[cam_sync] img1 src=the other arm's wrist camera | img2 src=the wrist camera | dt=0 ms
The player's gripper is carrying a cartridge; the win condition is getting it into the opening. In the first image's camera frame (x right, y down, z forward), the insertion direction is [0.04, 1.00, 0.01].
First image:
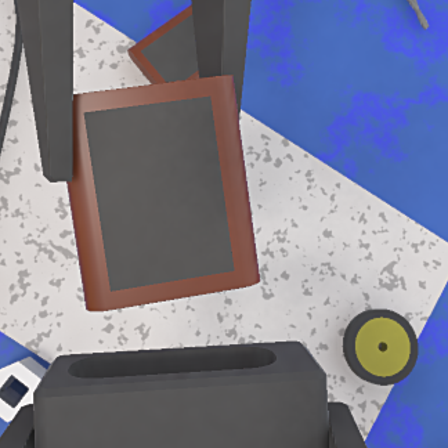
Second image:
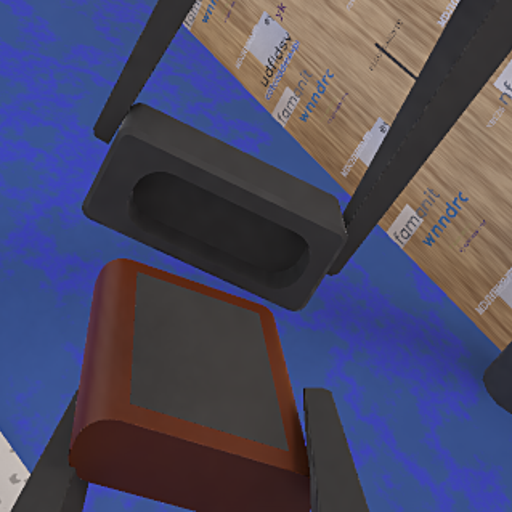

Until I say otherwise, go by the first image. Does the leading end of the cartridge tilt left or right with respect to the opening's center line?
right
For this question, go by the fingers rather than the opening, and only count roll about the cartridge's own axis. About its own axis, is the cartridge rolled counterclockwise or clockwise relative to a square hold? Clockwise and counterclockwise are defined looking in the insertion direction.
clockwise
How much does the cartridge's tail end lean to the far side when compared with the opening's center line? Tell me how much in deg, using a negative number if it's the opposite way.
-3
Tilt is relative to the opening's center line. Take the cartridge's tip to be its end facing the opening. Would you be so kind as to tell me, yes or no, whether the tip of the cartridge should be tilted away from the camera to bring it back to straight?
No
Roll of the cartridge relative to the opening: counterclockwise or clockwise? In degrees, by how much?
counterclockwise, 2°
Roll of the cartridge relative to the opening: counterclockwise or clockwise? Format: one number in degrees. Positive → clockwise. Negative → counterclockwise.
-2
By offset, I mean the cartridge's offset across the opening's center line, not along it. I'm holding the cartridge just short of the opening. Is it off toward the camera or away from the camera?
It's off away from the camera.
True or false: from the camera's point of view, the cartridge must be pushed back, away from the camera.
False
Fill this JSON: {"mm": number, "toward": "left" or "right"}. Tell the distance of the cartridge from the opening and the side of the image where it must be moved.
{"mm": 1, "toward": "left"}
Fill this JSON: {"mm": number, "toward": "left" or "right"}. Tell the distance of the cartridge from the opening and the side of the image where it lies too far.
{"mm": 1, "toward": "right"}
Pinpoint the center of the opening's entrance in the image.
(173, 361)
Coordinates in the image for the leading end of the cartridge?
(174, 292)
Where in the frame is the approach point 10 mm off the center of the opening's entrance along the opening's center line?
(172, 322)
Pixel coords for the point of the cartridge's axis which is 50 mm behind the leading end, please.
(148, 114)
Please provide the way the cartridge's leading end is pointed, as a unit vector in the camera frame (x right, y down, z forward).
[0.13, 0.99, 0.07]
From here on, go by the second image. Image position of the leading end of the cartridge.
(186, 306)
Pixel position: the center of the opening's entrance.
(219, 231)
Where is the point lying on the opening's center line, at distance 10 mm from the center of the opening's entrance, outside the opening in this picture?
(218, 250)
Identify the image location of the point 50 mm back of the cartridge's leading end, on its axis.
(194, 449)
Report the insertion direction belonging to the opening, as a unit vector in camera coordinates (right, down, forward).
[0.02, -0.34, 0.94]
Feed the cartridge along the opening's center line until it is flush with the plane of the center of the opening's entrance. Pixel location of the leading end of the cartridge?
(190, 277)
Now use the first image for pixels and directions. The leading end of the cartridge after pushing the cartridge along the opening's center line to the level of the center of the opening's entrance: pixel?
(176, 343)
